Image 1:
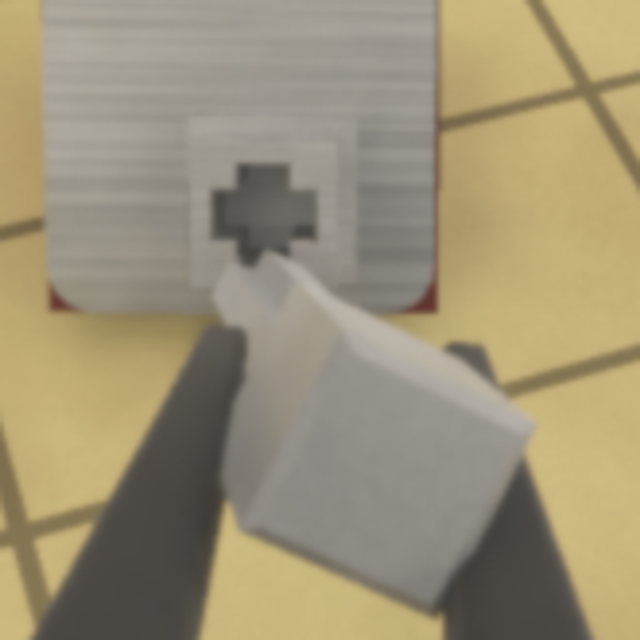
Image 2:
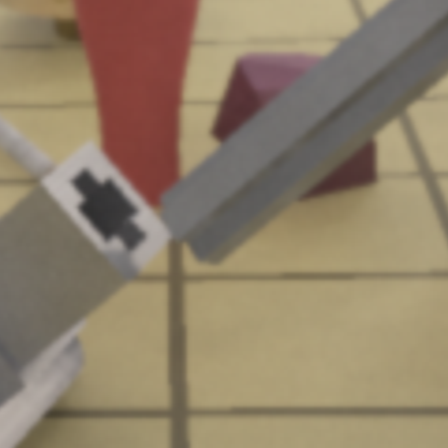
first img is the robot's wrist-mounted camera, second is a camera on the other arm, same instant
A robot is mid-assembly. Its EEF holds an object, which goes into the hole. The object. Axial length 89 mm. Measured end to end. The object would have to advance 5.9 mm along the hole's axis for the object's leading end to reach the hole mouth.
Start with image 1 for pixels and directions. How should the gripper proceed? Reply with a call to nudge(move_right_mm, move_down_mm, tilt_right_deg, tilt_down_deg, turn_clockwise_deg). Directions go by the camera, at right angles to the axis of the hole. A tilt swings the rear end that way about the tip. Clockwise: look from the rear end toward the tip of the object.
nudge(-0.1, -8.4, -8, 0, -27)
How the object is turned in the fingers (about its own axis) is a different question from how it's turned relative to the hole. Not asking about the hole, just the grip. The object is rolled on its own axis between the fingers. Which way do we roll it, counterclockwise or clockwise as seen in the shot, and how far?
Counterclockwise, 23°
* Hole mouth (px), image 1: (263, 215)
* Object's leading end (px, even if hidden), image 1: (262, 298)
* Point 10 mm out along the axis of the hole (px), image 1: (257, 224)
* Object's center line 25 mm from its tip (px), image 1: (286, 331)
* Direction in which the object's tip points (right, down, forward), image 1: [-0.23, -0.12, 0.97]
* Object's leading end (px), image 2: (185, 233)
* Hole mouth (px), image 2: (108, 209)
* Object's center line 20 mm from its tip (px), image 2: (306, 132)
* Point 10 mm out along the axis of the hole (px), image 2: (163, 163)
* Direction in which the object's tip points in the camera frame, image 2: [-0.69, 0.63, 0.36]
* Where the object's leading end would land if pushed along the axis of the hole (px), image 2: (153, 259)
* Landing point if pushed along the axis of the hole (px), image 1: (265, 290)
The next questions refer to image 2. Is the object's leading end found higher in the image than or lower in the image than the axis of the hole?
Lower
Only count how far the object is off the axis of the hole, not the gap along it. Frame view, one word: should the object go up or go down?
up
